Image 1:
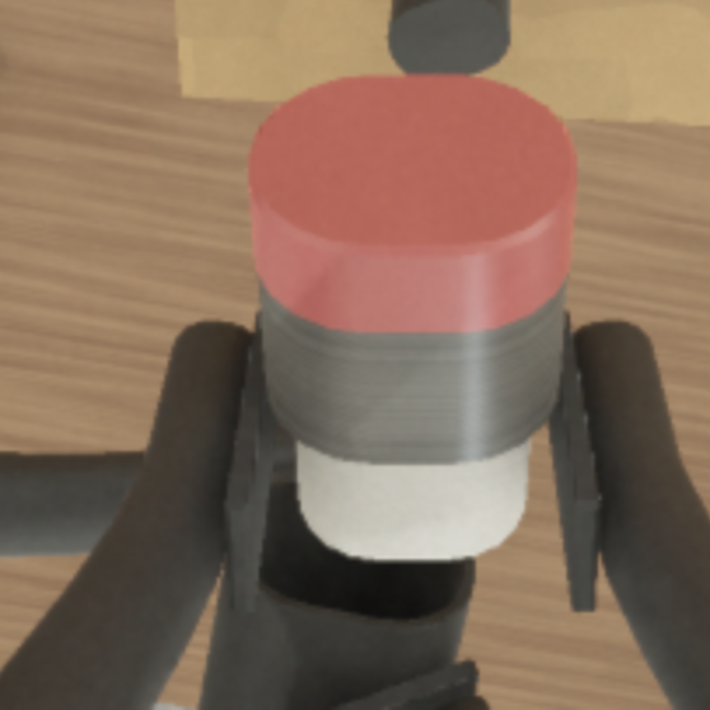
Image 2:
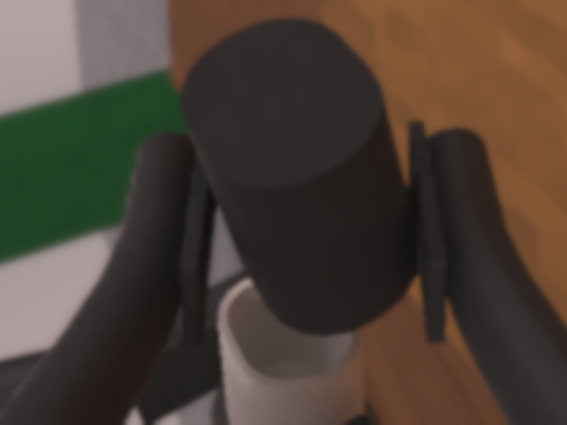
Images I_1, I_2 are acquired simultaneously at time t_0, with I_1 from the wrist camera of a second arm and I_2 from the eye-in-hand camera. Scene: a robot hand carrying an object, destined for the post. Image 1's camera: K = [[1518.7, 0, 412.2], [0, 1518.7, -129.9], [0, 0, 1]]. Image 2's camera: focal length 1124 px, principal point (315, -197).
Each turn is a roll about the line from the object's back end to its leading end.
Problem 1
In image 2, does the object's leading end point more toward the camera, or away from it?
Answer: Away

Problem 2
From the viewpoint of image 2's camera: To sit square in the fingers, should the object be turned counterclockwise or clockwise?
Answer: Clockwise

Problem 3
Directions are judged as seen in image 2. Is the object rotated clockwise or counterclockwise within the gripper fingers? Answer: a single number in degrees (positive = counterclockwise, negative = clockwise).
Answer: 29

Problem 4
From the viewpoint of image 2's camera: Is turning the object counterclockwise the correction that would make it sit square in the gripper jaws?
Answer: No

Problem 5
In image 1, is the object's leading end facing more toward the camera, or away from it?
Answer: Toward
